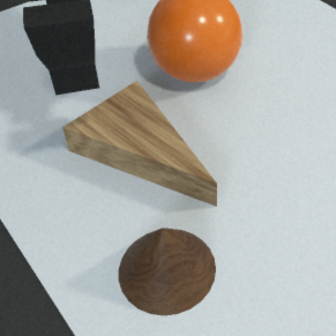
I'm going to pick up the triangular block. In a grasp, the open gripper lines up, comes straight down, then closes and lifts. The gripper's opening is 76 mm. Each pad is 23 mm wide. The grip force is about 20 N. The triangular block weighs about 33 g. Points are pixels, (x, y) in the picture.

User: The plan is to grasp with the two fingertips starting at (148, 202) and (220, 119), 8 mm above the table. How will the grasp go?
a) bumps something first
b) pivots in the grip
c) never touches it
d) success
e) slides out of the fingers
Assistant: d
